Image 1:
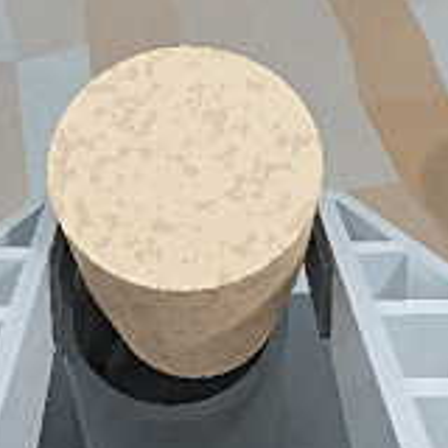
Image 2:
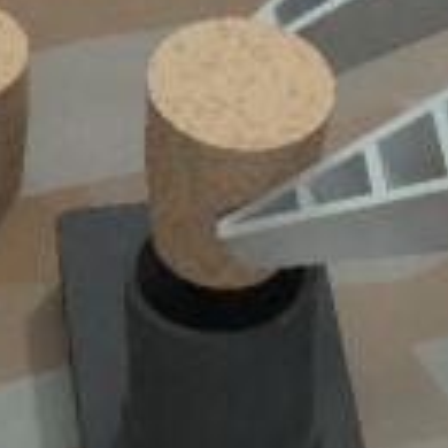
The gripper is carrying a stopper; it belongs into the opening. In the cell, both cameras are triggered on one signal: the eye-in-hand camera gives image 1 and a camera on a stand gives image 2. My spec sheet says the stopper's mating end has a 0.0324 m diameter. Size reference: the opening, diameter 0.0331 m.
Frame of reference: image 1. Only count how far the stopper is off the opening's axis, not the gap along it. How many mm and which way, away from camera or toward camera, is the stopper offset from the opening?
0.9 mm toward the camera.
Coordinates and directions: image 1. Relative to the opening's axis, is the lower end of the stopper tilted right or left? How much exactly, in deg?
1° right
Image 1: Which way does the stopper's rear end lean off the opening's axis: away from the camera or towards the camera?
towards
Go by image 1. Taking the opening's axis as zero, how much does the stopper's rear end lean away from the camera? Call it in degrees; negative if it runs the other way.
-5
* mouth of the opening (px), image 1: [172, 302]
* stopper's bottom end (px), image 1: [195, 290]
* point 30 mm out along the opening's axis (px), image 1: [165, 198]
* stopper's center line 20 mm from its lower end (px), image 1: [191, 234]
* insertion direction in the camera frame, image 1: [0.02, 0.72, 0.69]
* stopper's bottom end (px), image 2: [221, 236]
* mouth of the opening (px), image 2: [220, 269]
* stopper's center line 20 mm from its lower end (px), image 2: [230, 164]
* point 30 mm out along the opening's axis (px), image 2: [218, 160]
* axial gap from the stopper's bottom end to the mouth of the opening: 5.0 mm
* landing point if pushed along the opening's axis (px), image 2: [221, 254]
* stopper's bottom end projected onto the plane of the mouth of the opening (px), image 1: [196, 306]
